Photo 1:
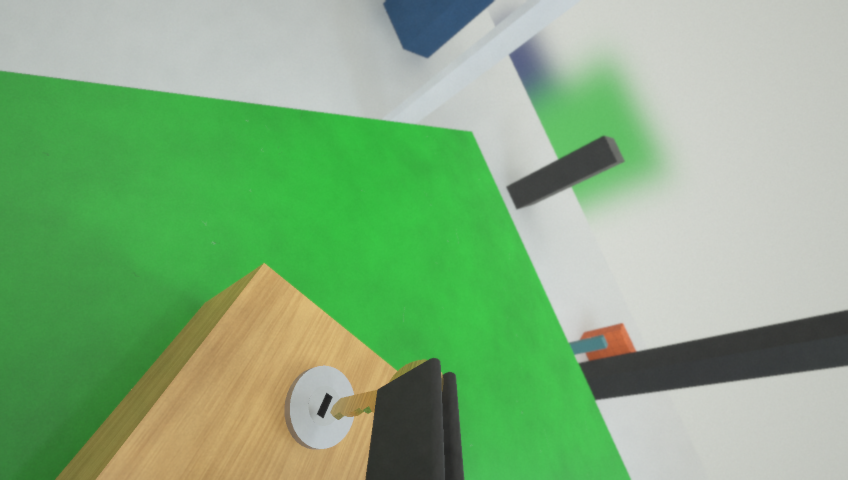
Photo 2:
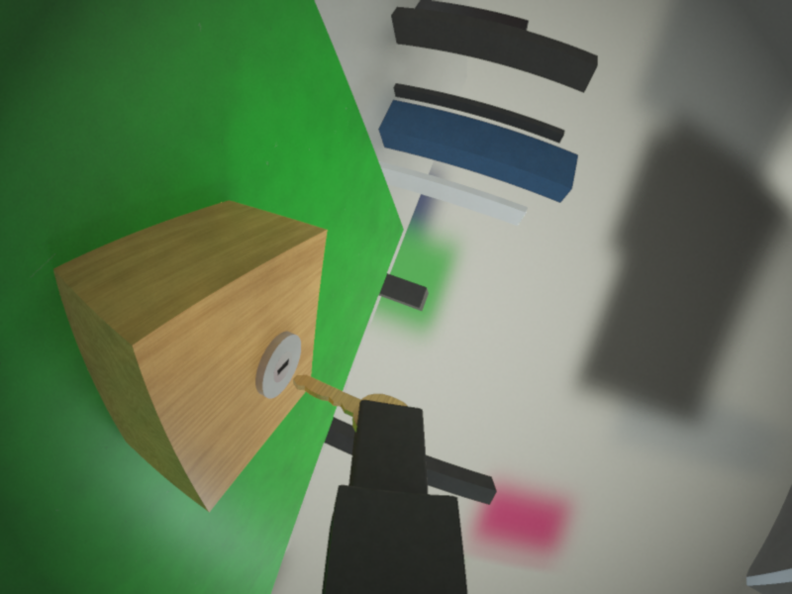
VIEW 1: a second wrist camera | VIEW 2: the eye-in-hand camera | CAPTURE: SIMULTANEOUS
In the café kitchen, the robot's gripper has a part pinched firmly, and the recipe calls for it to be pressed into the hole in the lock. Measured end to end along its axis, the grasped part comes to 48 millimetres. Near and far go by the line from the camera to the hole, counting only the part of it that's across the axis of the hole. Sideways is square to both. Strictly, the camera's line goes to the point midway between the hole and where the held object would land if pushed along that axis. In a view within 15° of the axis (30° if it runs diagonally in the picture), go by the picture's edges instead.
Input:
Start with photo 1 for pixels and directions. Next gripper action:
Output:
Move the part 2.5 mm up in the image and 1.6 mm away from the camera. Then guide it straight in.
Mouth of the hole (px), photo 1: (324, 405)
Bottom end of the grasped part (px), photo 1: (334, 411)
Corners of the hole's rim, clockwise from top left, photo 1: (326, 392), (332, 396), (323, 418), (316, 414)
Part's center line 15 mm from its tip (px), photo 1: (361, 405)
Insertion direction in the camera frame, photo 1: [-0.73, 0.37, 0.57]
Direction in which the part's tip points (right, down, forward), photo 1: [-0.73, 0.37, 0.57]
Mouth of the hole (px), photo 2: (283, 367)
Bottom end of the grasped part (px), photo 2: (294, 379)
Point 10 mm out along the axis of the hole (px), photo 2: (304, 377)
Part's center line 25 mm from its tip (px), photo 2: (353, 406)
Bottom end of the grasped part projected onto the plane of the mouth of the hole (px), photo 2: (279, 371)
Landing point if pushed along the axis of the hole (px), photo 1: (321, 413)
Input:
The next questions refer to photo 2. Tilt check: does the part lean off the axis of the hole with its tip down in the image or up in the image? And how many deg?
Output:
0°
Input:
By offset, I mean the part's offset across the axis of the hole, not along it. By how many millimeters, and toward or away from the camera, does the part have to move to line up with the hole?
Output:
1.7 mm away from the camera.
